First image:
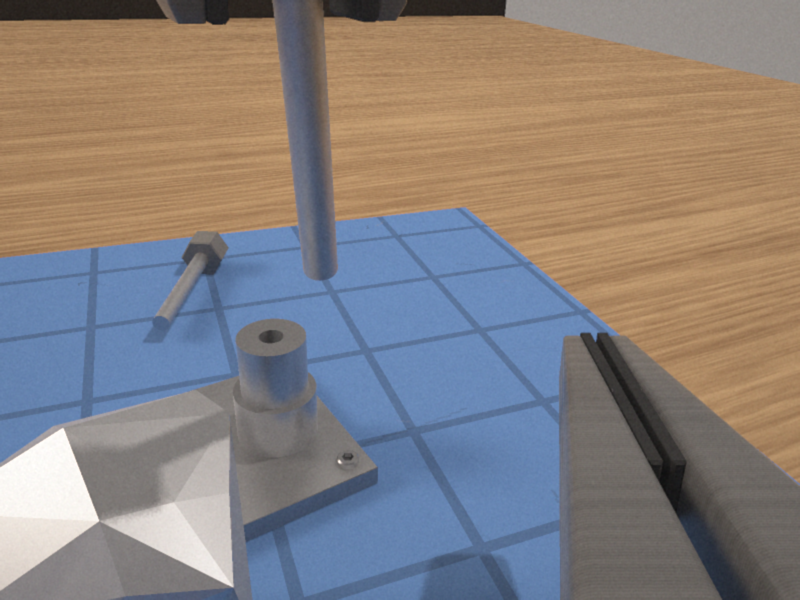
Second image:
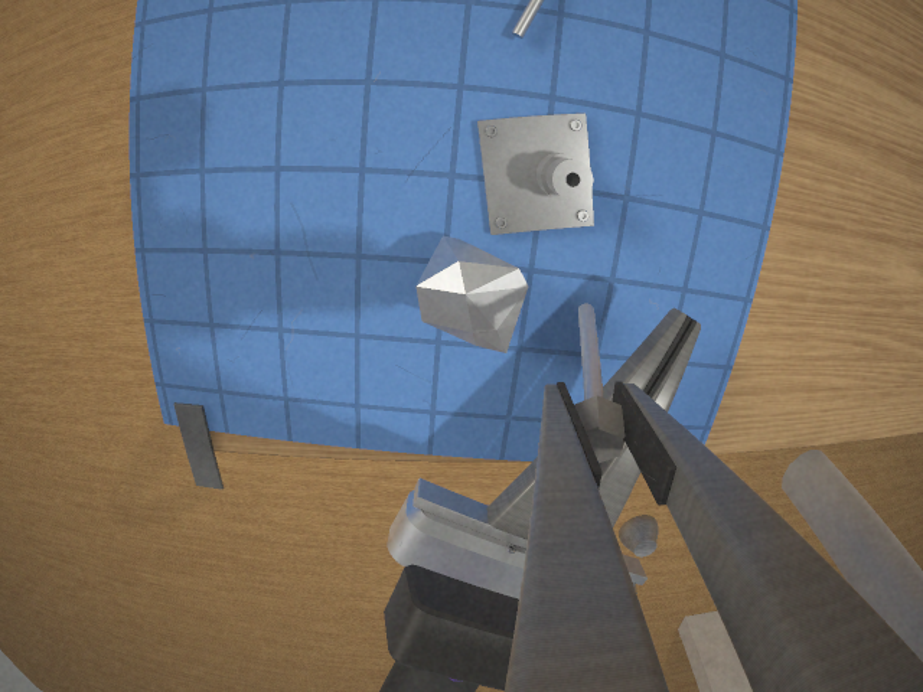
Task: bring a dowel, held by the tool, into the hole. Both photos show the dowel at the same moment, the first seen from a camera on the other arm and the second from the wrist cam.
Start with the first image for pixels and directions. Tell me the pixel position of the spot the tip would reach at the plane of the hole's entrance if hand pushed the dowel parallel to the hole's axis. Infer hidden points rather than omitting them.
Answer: (325, 447)
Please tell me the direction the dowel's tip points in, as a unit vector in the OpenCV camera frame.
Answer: [-0.04, 0.66, 0.75]
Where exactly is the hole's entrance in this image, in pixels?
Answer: (271, 336)
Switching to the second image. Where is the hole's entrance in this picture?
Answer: (573, 179)
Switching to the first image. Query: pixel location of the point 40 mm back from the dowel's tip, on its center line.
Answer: (300, 29)
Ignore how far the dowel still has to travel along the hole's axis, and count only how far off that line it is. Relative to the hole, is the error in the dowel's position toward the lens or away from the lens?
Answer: Toward the lens
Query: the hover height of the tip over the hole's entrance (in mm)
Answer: 39 mm
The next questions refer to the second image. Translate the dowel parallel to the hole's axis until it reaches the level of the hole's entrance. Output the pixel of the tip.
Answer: (563, 279)
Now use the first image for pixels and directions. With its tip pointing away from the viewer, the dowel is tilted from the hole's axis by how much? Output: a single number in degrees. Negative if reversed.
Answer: 19
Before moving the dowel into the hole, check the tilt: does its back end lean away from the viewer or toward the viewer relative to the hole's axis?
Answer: toward
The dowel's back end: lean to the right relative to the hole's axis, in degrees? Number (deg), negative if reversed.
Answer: -3
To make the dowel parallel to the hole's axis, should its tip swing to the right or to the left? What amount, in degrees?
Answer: left, 3 degrees
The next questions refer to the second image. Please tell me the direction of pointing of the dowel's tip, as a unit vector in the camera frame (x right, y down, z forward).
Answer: [0.14, -0.67, 0.73]
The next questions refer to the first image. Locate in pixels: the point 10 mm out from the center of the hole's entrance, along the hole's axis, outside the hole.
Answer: (268, 300)
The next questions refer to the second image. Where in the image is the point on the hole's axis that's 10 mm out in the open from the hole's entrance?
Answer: (578, 181)
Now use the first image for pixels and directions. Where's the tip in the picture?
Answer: (320, 268)
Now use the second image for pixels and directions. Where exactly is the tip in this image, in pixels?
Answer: (586, 310)
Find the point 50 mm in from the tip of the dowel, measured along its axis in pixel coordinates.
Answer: (595, 420)
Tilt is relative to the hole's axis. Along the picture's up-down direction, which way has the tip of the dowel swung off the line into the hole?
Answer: Upward
